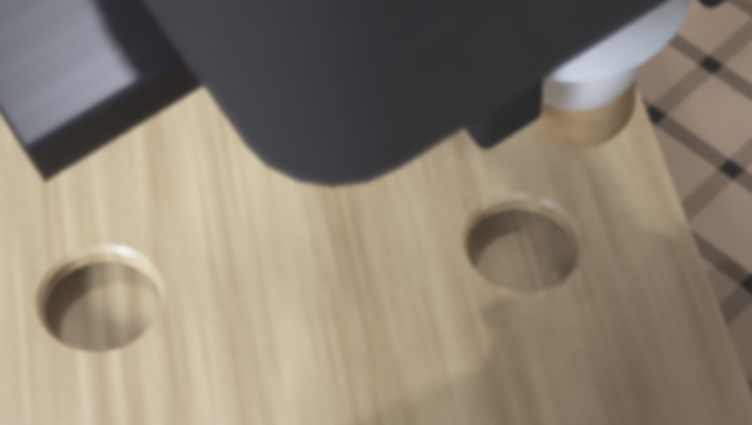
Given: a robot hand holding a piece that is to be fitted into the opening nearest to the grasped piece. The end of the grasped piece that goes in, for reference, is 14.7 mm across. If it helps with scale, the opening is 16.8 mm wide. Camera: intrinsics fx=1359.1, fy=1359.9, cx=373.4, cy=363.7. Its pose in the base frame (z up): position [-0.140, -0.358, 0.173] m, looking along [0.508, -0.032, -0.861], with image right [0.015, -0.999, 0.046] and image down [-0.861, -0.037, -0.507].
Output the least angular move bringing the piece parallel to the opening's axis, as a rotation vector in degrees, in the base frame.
[11, 5, 0]
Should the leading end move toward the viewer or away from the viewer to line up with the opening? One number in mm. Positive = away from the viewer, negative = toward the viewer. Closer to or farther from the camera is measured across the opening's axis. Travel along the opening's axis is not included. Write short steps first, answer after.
Leading end at [580, 105], opening at [523, 242]
Gap along the axis ≈ 25.0 mm
Pushed straight in, it lands at [550, 217]
Its miss has a component of 30.2 px away from the viewer
Scale that way ≈ 5.38 px/mm
Offset = 30.2 / 5.38 = 5.6 mm
Answer: -5.6
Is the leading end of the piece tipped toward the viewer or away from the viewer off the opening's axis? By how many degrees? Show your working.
If it were straight, the piece would be seen about 43° from end-on
It's seen about 36° from end-on
Its top leans 43 - 36 = 7° toward the viewer, so its leading end points away from the viewer
Answer: 7° away
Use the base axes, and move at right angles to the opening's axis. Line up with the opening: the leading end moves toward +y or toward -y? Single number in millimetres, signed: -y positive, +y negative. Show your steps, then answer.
Move to the right ≈ -3.0 mm, along [-0.24, -0.97, 0.00]
Move away from the viewer ≈ -5.6 mm, along [0.97, -0.24, 0.00]
y: -3.0 × -0.97 + -5.6 × -0.24 = 4.3 mm
Answer: -4.3
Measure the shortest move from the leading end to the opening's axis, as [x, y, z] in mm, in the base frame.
[-4.7, 4.2, 0.0]
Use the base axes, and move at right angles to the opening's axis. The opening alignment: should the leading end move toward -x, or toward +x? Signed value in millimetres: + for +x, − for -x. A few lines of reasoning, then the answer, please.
Move to the right ≈ -3.0 mm, along [-0.24, -0.97, 0.00]
Move away from the viewer ≈ -5.6 mm, along [0.97, -0.24, 0.00]
x: -3.0 × -0.24 + -5.6 × 0.97 = -4.7 mm
Answer: -4.7
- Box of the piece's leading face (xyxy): [528, 63, 632, 149]
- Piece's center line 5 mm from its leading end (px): [579, 82]
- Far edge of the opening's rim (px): [534, 198]
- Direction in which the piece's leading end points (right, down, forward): [0.15, 0.43, 0.89]
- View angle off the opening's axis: 37°
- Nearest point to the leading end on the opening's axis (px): [550, 131]
